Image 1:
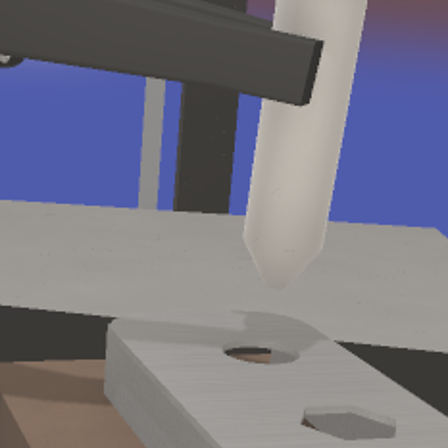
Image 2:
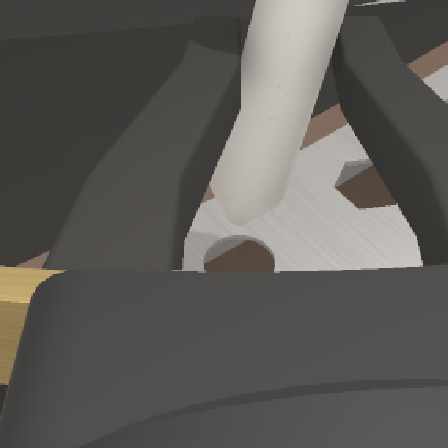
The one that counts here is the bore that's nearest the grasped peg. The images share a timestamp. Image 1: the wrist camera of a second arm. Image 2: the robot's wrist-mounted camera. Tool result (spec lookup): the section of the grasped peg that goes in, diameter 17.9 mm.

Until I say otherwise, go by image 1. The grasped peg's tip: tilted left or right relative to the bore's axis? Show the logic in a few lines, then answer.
Tip at (276, 283)
50 mm back along its center line: (310, 67)
If it were straight, that would be at (299, 57)
The difference has a component of 11.8 px right
At about 4.8 px/mm, that's 11.8 / 4.8 = 2.5 mm
Its top leans asin(2.5 / 50) = 3° that way, so its tip points left
Answer: left
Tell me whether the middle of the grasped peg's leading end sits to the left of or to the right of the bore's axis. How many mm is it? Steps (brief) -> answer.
Tip at (276, 283), bore at (260, 351)
Gap along the axis ≈ 16.5 mm
Pushed straight in, it lands at (268, 352)
Its miss has a component of 8.3 px right
Scale that way ≈ 4.32 px/mm
Offset = 8.3 / 4.32 = 1.9 mm
Answer: 1.9 mm right
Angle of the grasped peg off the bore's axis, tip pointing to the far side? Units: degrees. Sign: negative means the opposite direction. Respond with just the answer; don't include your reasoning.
13
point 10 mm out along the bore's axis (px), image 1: (264, 310)
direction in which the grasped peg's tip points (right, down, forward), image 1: [-0.08, 0.85, 0.52]
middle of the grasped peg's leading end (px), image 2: (237, 217)
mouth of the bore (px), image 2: (239, 262)
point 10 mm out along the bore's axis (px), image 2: (239, 239)
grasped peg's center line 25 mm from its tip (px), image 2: (260, 140)
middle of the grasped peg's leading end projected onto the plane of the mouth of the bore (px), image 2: (237, 256)
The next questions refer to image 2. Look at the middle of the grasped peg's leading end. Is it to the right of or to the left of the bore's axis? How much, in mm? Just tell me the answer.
0.6 mm left
